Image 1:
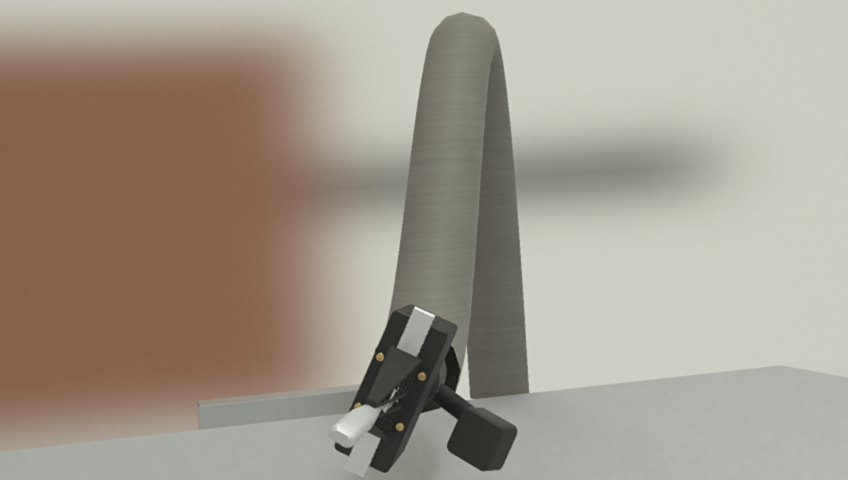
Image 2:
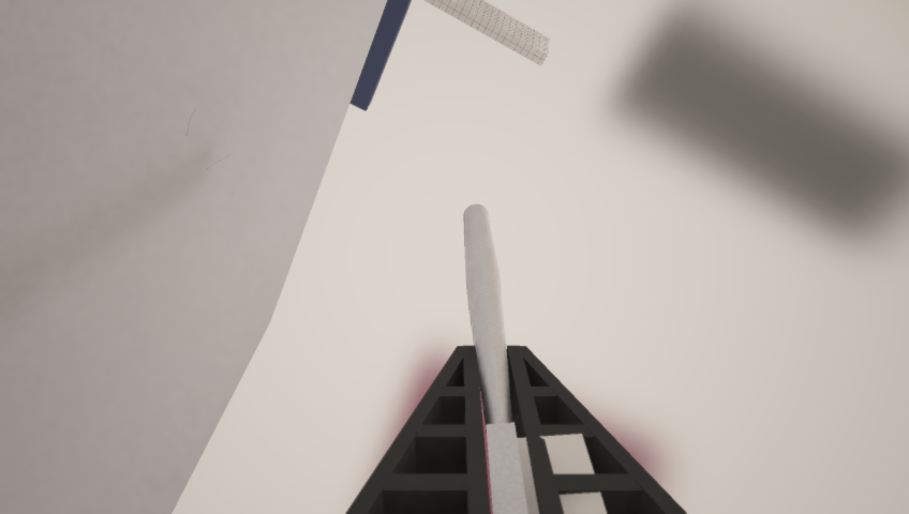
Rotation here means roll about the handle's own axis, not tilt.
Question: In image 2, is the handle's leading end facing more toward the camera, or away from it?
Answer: Away
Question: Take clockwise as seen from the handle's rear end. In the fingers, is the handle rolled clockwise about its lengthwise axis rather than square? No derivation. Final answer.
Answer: No
